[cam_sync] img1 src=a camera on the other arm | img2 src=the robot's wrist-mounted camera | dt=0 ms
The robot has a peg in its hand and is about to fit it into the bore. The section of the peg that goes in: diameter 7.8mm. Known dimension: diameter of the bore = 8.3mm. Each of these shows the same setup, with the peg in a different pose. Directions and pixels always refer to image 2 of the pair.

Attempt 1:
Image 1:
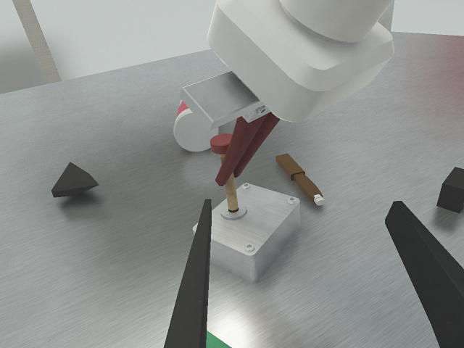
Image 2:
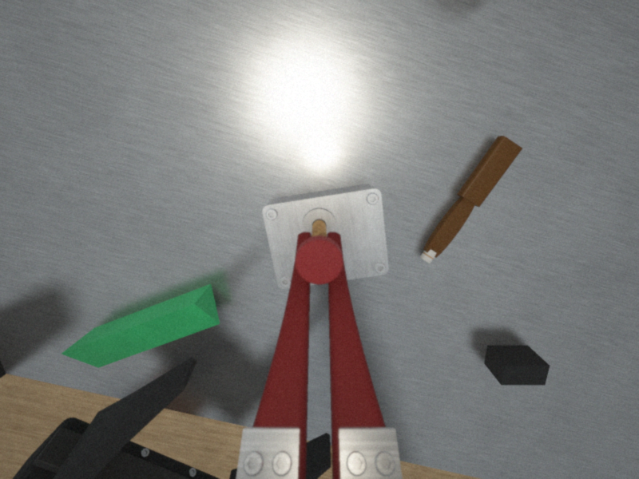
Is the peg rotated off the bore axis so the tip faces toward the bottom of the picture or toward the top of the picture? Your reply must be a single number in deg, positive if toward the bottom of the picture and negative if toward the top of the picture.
0.0
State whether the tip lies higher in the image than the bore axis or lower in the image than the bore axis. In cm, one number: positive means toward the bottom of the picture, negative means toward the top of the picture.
0.00

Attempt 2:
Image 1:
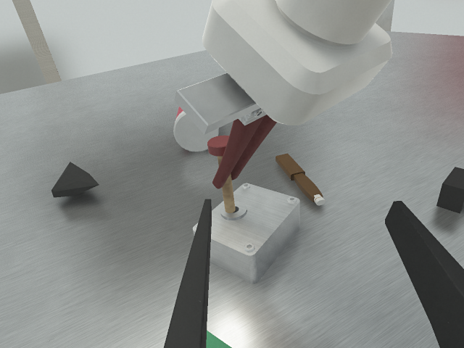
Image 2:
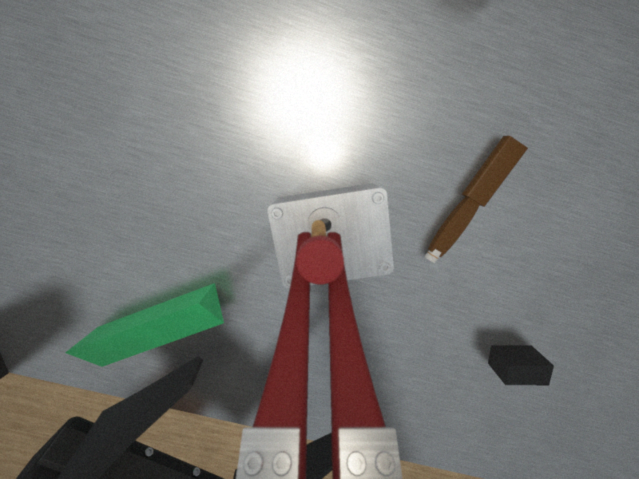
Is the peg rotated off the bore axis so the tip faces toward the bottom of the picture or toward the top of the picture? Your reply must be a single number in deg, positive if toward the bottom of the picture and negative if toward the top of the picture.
0.0
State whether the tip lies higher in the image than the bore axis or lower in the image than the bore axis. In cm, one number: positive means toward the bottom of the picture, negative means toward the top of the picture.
0.05

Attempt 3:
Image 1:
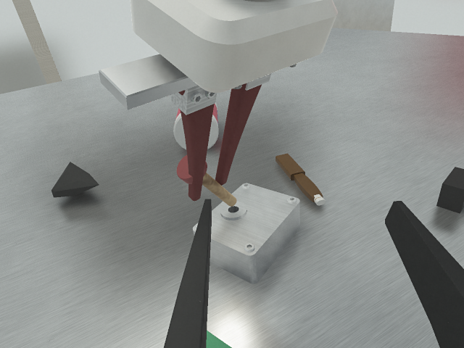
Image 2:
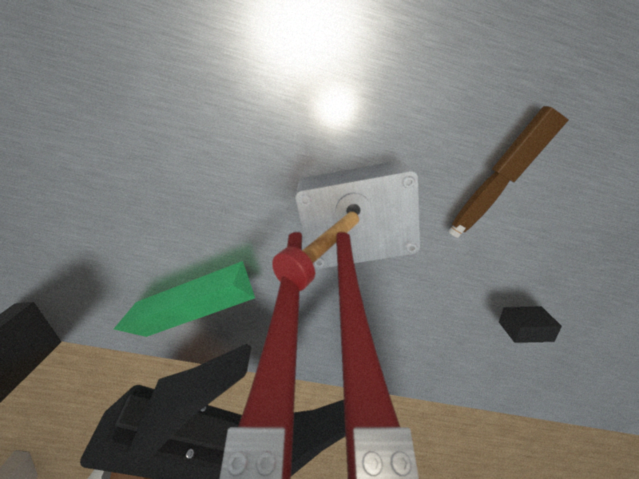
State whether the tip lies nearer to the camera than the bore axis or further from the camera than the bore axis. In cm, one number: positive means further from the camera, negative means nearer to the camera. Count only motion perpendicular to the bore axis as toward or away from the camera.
0.07

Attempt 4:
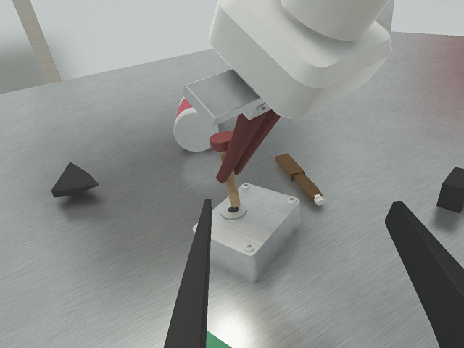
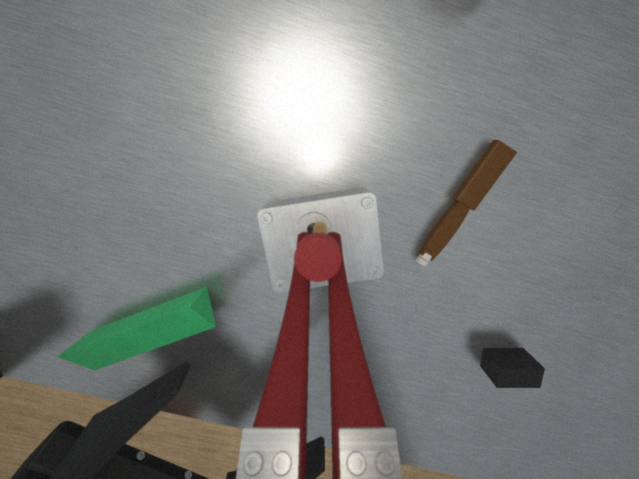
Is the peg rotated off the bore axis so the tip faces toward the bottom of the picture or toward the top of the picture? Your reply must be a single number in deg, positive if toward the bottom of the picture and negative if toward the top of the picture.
2.6
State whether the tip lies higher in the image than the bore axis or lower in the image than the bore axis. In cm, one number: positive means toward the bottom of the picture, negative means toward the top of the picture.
-0.11
